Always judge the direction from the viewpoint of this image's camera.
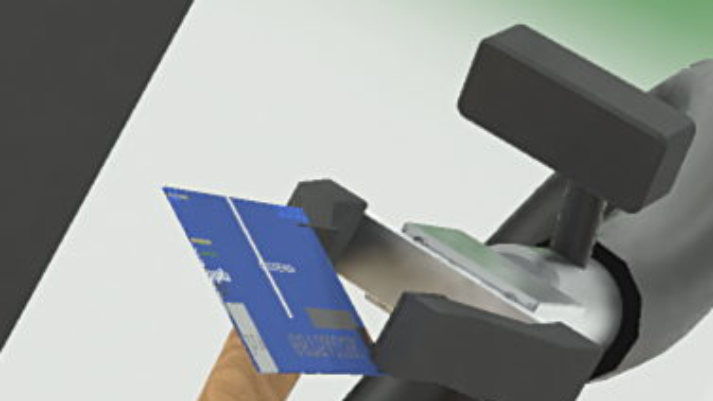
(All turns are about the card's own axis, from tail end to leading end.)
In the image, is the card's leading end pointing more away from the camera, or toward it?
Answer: Toward
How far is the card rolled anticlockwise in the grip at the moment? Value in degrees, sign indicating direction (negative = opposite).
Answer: -28.7
